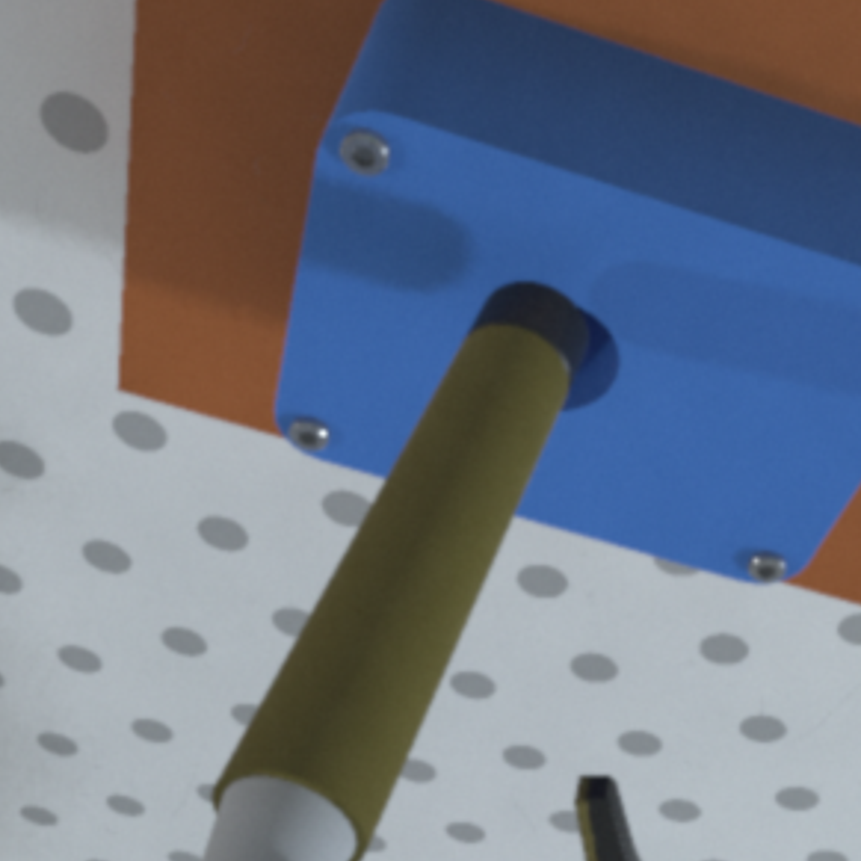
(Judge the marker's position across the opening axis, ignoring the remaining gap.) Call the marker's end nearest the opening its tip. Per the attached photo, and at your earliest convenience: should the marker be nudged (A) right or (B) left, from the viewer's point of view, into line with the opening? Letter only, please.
A

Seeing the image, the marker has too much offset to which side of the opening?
The left

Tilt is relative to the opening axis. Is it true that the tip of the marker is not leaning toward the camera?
Yes

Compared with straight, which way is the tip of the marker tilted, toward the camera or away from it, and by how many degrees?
Away from the camera, 4°

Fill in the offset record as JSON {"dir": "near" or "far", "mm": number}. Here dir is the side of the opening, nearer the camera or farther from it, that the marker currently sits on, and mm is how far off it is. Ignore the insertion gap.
{"dir": "near", "mm": 12.0}

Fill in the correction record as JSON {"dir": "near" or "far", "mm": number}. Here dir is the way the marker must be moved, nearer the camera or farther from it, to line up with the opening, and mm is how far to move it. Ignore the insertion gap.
{"dir": "far", "mm": 12.0}

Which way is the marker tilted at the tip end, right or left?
Right

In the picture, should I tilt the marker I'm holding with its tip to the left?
Yes
